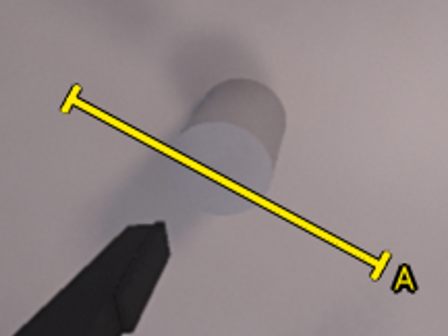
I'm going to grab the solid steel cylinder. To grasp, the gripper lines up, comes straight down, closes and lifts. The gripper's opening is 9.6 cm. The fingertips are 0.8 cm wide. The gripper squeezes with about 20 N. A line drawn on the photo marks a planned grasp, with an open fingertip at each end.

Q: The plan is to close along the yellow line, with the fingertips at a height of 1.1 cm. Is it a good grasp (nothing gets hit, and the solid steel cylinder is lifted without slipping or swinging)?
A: No.
